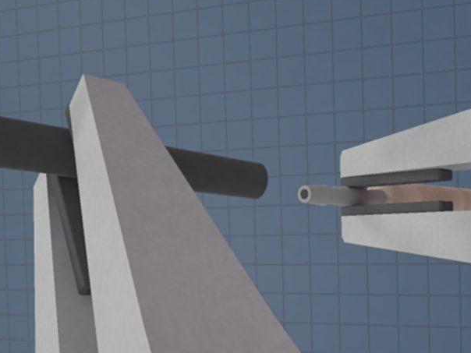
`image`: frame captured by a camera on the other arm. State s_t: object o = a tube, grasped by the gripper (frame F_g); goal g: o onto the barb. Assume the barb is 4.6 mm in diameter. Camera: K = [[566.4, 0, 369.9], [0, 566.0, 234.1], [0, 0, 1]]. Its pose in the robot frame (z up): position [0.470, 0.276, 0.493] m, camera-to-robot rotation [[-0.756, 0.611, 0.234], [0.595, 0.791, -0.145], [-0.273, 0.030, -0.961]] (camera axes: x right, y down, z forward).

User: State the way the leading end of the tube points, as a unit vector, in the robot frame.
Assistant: [-0.31, 0.34, -0.89]
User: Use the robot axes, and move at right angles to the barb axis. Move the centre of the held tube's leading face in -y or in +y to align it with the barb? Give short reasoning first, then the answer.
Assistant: Move down in the image ≈ 2.0 mm, along [0.67, 0.74, -0.02]
Move away from the camera ≈ -2.5 mm, along [0.70, -0.65, -0.31]
y: 2.0 × 0.74 + -2.5 × -0.65 = 3.1 mm
Final answer: +y
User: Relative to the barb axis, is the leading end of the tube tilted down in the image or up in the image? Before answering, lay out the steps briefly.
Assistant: Leading end at (257, 181)
30 mm back along its center line: (100, 157)
If it were straight, that would be at (115, 170)
The difference has a component of 12.5 px up in the image
At about 6.49 px/mm, that's 12.5 / 6.49 = 1.9 mm
Its tail end leans asin(1.9 / 30) = 4° that way, so its leading end points down in the image
Final answer: Down
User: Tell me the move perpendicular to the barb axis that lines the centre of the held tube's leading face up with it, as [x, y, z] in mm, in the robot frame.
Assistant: [-0.4, 3.1, 0.7]
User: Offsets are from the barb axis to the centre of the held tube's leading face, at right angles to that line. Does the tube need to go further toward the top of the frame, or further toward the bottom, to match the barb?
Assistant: Further toward the bottom
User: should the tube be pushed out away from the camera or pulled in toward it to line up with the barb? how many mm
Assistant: pulled in toward the camera, 2.5 mm
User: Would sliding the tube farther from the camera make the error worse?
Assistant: Yes
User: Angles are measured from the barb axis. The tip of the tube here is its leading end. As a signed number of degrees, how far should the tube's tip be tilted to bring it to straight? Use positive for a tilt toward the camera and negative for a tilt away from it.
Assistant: -9°
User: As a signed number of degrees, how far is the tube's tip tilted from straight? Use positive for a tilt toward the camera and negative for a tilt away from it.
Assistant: +9°
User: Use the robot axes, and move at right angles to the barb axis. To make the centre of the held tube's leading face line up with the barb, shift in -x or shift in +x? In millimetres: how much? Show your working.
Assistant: Move down in the image ≈ 2.0 mm, along [0.67, 0.74, -0.02]
Move away from the camera ≈ -2.5 mm, along [0.70, -0.65, -0.31]
x: 2.0 × 0.67 + -2.5 × 0.7 = -0.4 mm
Final answer: -x, 0.4 mm
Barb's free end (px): (304, 194)
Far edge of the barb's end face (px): (297, 193)
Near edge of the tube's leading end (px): (269, 181)
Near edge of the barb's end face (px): (310, 194)
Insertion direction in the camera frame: [0.56, -0.02, 0.83]
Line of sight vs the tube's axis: 55°
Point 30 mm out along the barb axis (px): (185, 187)
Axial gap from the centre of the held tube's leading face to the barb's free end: 11.1 mm
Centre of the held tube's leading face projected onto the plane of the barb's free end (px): (295, 184)
